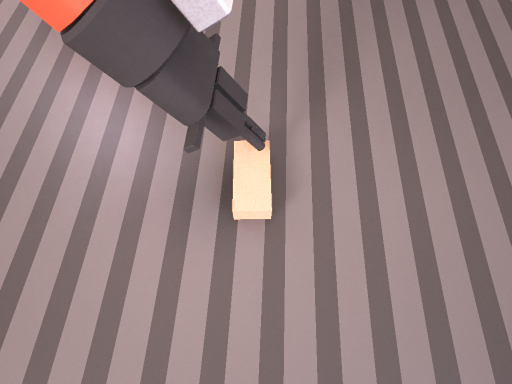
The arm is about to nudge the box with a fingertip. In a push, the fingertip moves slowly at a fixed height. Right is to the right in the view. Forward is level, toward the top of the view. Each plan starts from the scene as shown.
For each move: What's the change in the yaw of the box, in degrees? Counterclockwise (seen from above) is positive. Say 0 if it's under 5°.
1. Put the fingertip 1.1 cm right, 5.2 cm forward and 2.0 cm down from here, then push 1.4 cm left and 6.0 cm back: 0
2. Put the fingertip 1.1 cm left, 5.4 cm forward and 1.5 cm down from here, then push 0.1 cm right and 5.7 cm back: 0
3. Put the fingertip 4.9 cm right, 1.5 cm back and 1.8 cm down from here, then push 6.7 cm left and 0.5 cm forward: 49
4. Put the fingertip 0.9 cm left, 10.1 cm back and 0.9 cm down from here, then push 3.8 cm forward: 0
